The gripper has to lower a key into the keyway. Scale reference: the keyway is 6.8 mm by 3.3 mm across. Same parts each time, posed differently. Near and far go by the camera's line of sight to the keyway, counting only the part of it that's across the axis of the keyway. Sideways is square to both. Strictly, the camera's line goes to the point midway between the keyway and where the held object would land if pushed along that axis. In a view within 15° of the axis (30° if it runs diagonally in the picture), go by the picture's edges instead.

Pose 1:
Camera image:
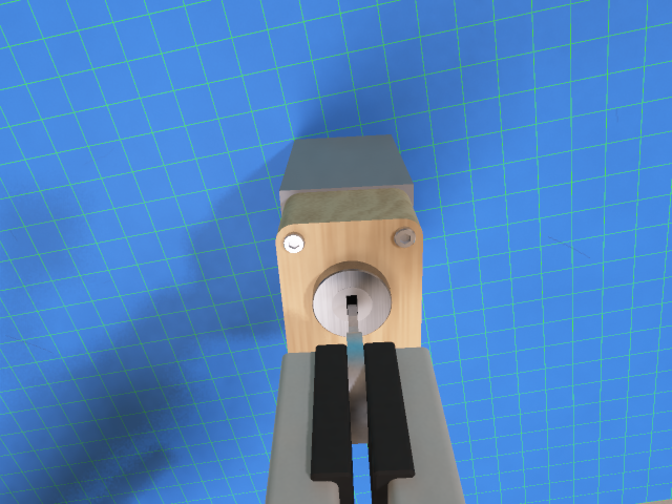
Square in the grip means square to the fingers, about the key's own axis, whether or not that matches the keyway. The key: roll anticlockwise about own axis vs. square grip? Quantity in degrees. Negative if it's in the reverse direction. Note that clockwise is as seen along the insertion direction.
0
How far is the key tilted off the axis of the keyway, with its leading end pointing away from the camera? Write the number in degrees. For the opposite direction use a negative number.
0
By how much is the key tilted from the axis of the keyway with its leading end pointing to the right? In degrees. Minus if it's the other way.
0
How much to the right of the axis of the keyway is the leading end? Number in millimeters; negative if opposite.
0
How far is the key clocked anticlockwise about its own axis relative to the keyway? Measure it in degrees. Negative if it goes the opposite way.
0
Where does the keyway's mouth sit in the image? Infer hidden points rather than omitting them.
(352, 305)
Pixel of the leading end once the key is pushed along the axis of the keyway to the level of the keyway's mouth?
(352, 305)

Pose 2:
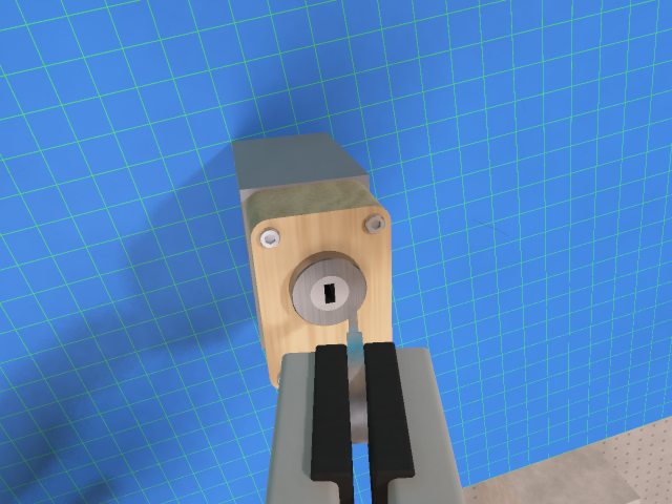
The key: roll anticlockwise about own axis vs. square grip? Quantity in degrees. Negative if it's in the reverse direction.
0
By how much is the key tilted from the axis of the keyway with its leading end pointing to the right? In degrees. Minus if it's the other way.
+12
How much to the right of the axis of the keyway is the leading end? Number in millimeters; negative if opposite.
+4
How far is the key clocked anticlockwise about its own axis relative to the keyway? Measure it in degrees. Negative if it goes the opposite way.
0
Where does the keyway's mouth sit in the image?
(329, 293)
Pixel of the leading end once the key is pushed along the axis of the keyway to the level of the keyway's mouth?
(345, 293)

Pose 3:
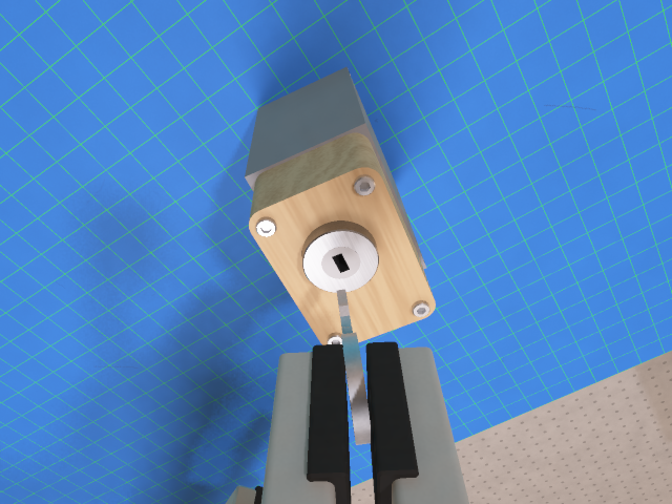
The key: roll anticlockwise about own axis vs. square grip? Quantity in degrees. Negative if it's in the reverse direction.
+3
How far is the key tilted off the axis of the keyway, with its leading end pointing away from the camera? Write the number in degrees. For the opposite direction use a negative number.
-1
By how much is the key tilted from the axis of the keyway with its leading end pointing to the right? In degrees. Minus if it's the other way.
-1
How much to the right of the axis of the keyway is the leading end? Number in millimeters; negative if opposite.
-1
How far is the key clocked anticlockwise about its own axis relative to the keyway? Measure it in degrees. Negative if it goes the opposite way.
-18
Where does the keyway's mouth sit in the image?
(340, 263)
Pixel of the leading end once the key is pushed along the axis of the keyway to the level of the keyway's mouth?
(338, 267)

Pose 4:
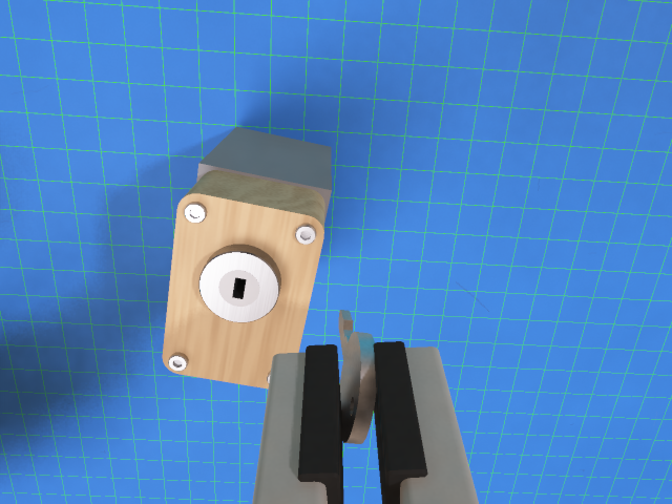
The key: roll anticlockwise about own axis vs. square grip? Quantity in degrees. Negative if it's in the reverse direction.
-13
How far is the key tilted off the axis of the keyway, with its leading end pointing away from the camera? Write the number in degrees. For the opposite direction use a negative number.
+1
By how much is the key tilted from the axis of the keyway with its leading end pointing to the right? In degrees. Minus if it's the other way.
-3
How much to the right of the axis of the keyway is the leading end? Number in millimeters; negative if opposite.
+32
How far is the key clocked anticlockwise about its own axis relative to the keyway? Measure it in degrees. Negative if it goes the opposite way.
+2
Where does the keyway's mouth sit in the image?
(239, 288)
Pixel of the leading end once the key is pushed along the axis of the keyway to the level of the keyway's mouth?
(343, 308)

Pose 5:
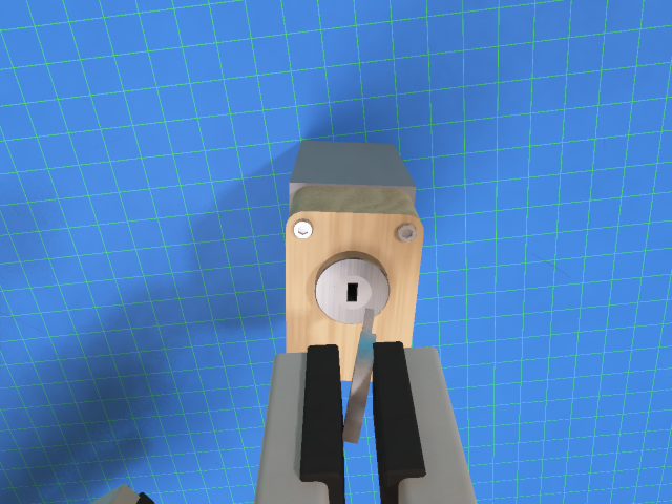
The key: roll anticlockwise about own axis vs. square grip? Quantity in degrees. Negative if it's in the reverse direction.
-11
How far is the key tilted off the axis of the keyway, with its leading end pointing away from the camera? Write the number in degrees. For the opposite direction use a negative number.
+1
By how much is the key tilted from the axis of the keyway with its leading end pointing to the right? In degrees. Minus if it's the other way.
+8
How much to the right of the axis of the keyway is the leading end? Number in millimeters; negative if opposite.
+5
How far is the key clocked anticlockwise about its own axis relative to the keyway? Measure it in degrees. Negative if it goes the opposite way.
-6
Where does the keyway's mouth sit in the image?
(352, 292)
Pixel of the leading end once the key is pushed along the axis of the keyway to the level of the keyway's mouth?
(367, 293)

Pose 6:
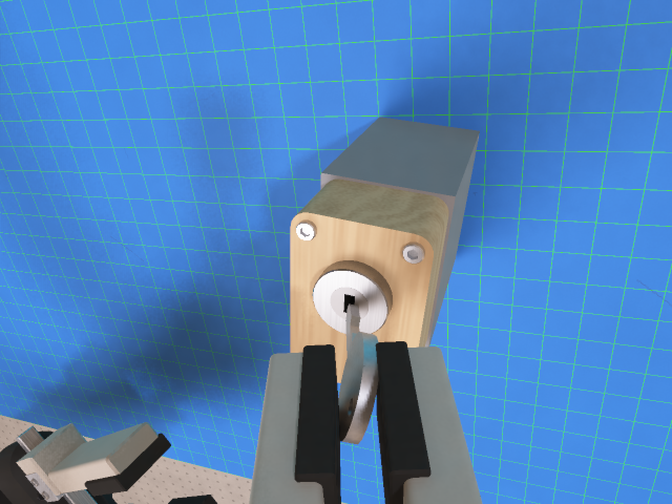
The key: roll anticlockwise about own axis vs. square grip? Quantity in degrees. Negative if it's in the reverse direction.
-17
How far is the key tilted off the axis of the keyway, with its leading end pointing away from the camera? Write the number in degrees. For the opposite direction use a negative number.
+12
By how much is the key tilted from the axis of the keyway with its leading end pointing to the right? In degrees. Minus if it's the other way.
-16
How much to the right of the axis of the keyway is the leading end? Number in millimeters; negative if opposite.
+1
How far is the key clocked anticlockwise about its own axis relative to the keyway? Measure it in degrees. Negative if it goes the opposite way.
-11
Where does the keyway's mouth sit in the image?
(349, 304)
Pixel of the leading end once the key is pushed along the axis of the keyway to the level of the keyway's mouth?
(353, 305)

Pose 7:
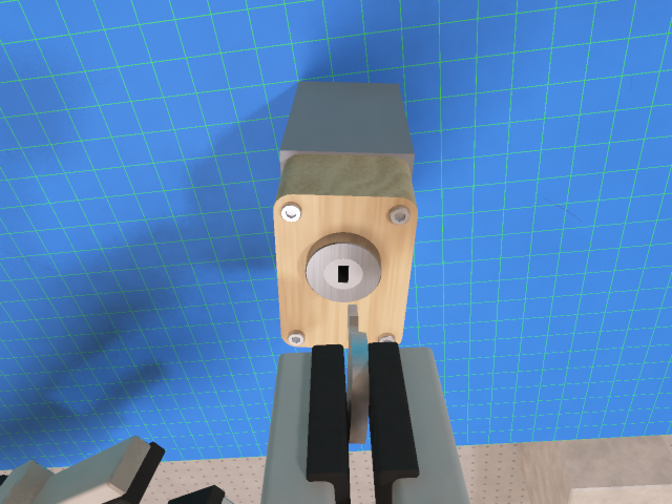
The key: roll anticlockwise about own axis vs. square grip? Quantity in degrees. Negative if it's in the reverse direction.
-5
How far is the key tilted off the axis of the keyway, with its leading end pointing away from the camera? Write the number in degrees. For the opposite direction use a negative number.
+10
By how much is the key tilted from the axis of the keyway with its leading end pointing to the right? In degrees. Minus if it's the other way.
-2
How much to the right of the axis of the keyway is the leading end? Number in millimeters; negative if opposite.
+3
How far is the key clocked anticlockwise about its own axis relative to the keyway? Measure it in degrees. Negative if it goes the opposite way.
-1
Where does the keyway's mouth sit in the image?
(343, 274)
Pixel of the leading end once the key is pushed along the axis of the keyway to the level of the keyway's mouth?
(352, 282)

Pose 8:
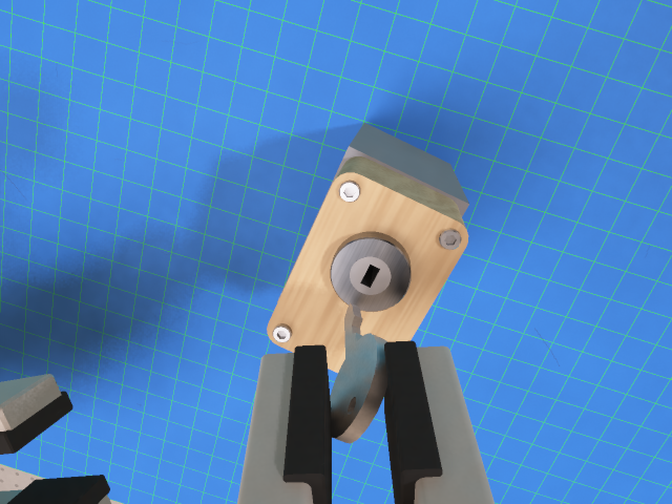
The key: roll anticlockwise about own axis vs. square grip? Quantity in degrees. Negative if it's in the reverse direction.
-30
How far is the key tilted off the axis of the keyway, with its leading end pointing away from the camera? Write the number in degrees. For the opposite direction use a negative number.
-4
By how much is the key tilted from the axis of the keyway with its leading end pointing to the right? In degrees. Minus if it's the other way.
-8
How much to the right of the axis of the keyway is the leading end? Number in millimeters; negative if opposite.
-3
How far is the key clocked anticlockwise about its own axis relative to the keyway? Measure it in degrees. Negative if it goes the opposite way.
-3
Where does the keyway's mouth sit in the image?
(370, 276)
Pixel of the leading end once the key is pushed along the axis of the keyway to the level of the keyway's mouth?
(353, 303)
